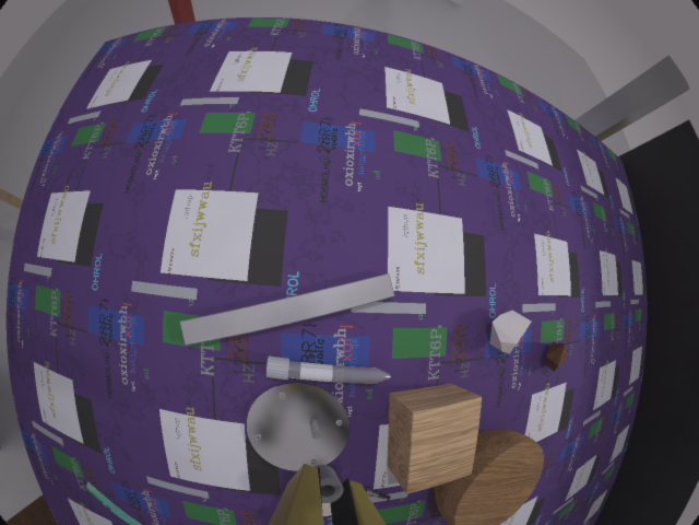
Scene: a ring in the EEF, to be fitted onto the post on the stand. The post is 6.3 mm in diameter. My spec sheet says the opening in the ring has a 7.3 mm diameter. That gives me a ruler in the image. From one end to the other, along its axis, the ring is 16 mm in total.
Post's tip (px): (316, 435)
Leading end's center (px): (320, 476)
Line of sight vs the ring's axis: 30°
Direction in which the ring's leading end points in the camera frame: [-0.27, 0.29, 0.92]
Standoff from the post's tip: 45.0 mm
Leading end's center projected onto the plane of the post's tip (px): (313, 439)
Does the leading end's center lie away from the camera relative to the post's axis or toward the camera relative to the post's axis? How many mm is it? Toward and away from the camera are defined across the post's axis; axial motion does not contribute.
2.7 mm away
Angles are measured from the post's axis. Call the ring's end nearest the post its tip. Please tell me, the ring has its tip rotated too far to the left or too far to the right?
Too far to the left.
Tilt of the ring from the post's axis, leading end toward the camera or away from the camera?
Away
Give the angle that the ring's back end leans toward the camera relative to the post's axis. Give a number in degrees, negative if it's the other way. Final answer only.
7
